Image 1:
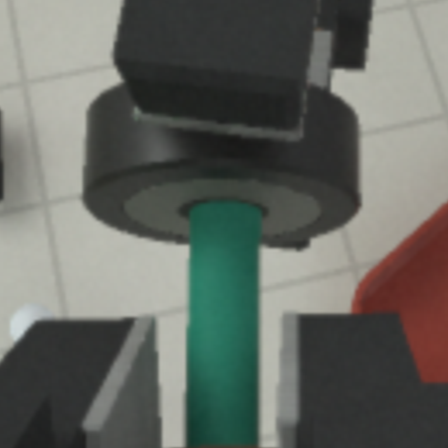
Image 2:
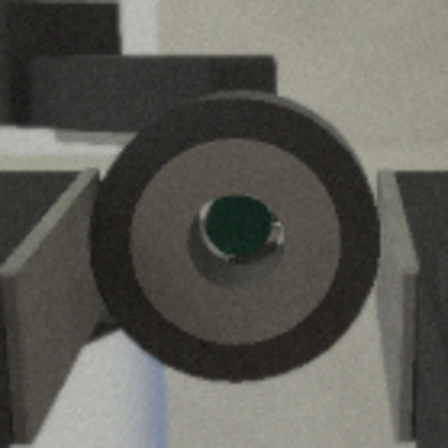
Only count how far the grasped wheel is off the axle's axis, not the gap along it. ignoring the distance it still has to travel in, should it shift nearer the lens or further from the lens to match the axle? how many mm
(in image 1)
nearer the lens, 1 mm
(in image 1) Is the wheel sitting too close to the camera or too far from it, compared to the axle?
Too far
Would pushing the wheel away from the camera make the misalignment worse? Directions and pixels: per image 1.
Yes
